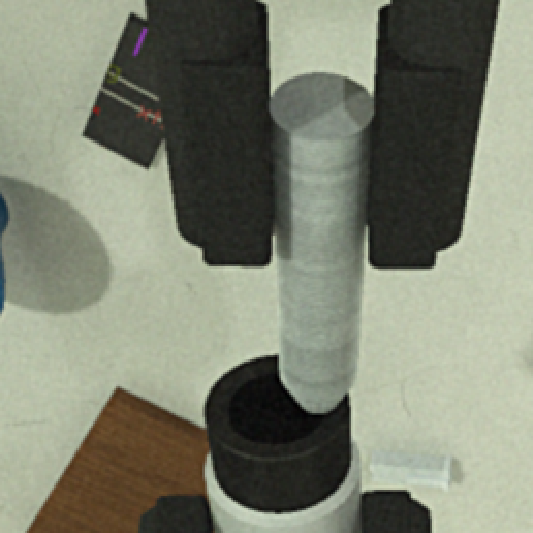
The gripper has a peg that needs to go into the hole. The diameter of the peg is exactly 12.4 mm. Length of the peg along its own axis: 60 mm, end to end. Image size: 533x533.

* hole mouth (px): (277, 403)
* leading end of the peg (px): (318, 396)
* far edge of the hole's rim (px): (275, 369)
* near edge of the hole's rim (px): (279, 440)
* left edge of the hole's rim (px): (227, 407)
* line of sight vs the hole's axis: 44 degrees
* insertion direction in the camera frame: [0.00, 0.74, 0.68]
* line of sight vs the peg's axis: 35 degrees
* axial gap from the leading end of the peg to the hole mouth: 1 mm
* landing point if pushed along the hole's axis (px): (318, 402)

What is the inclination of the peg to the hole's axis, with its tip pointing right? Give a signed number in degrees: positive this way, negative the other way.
-2

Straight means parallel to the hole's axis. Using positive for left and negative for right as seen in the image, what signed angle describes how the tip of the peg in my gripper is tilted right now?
2°

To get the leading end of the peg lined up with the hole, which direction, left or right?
left

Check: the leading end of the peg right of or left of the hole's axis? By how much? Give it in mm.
7 mm right

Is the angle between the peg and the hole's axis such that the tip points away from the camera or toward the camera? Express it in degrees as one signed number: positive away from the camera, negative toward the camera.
9

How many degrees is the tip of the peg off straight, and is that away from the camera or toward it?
9°, away from the camera
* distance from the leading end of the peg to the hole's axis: 7 mm
